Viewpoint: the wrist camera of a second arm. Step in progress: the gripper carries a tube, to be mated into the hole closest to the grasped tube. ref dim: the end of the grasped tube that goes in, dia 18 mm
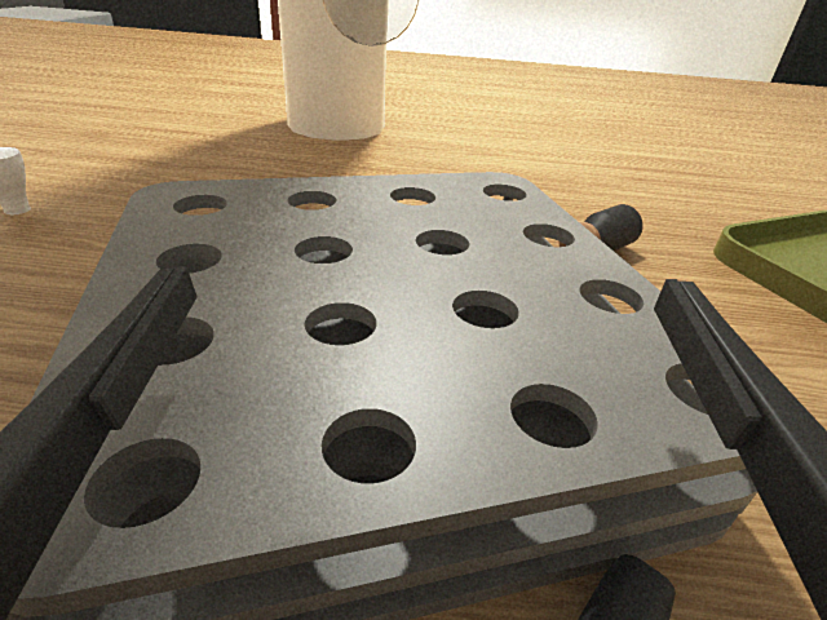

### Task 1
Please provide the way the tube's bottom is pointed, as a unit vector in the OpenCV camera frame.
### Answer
[-0.19, 0.86, 0.47]

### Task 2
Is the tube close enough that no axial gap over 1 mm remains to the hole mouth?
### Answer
No

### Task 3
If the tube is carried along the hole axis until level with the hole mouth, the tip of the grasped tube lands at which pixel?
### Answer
x=361, y=327

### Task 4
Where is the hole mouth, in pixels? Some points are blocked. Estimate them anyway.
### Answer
x=340, y=322

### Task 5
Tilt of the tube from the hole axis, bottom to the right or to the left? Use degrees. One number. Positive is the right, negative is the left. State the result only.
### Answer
-8

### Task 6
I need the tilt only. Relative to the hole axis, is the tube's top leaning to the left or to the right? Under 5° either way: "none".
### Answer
Right

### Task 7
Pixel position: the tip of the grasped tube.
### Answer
x=363, y=44

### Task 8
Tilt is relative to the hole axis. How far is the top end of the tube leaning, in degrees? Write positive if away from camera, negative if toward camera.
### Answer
+6°

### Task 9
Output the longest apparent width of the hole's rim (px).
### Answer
72

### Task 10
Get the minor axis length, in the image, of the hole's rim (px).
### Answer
43

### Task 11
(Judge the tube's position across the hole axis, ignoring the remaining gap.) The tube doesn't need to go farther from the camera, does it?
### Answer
Yes, it does.

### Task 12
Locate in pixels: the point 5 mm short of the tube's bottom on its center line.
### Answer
x=367, y=14

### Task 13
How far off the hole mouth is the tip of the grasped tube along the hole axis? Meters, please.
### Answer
0.0667 m

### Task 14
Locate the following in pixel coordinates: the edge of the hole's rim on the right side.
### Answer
x=376, y=322

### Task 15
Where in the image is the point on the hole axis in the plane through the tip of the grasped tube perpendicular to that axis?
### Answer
x=334, y=41
